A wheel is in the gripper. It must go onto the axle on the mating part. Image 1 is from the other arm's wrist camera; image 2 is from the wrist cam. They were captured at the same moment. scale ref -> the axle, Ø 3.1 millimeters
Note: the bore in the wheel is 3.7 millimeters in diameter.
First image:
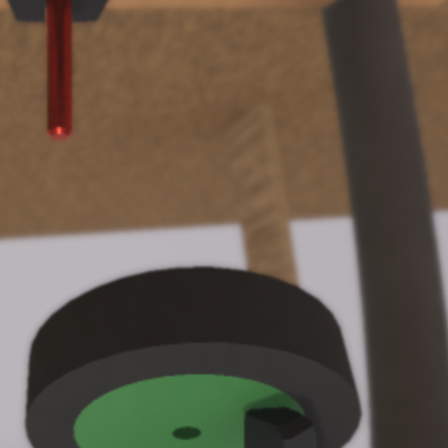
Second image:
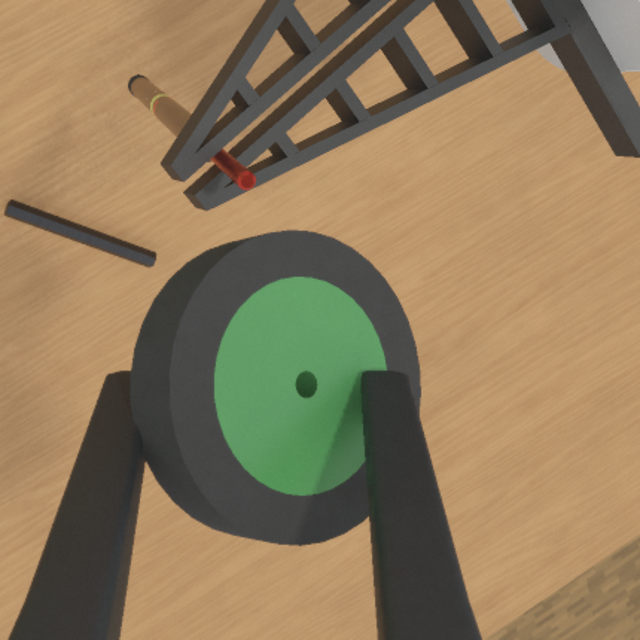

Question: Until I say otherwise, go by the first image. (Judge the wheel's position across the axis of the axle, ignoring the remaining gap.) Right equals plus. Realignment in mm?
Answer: -14.6 mm
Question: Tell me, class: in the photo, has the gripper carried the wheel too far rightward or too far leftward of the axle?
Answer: It has carried it too far rightward.
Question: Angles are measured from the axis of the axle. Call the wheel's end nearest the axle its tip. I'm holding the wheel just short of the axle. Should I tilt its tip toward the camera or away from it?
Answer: Toward the camera.
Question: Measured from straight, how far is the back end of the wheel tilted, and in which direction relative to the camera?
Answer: 30°, toward the camera
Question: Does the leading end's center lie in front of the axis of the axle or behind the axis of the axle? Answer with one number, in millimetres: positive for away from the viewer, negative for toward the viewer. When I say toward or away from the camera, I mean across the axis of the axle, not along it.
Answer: 20.0
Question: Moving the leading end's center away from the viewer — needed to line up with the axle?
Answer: No
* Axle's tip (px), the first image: (59, 136)
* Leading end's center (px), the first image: (179, 359)
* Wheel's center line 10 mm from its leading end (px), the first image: (185, 425)
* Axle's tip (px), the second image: (247, 181)
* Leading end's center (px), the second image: (259, 385)
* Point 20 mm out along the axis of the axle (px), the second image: (278, 209)
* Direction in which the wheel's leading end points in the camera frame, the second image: [-0.59, 0.11, 0.80]
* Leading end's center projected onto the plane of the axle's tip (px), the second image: (224, 327)
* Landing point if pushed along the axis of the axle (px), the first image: (175, 182)
